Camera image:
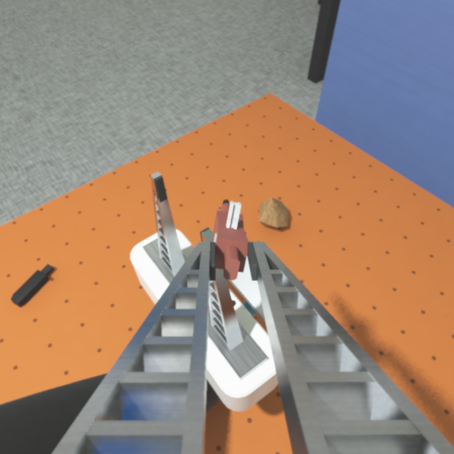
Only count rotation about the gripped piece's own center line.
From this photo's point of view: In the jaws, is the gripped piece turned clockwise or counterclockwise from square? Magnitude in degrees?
10 degrees clockwise
